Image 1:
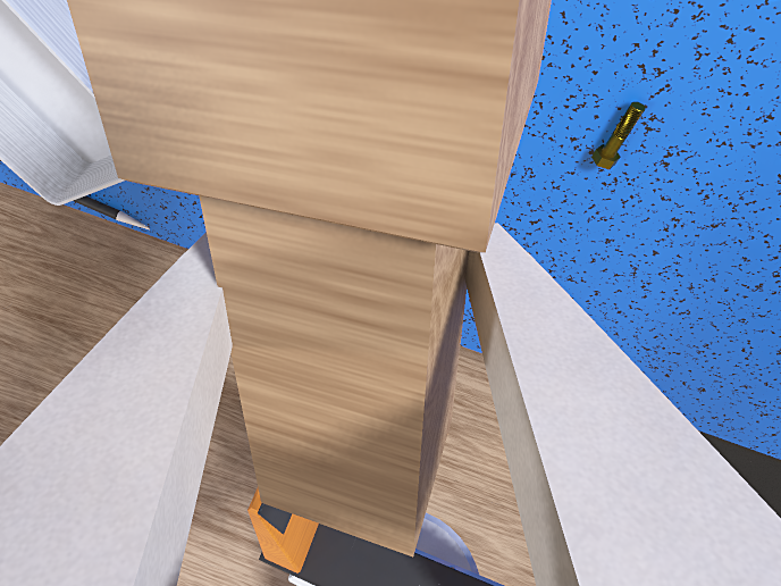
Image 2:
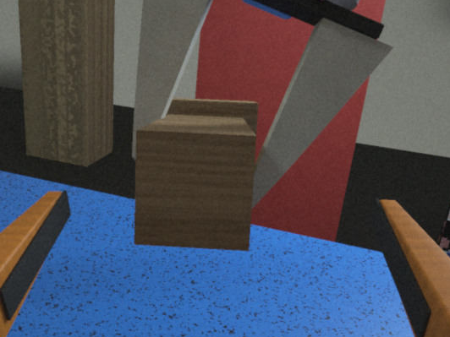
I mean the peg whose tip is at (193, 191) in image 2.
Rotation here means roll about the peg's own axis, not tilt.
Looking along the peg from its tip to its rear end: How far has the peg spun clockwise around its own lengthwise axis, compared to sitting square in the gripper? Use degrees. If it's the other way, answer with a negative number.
-20
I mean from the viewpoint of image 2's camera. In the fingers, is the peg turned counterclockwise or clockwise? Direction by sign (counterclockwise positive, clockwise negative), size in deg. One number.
20
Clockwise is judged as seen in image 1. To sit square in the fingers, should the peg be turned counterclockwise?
Yes
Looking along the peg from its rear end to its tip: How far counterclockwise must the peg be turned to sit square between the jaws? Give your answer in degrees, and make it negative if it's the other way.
20
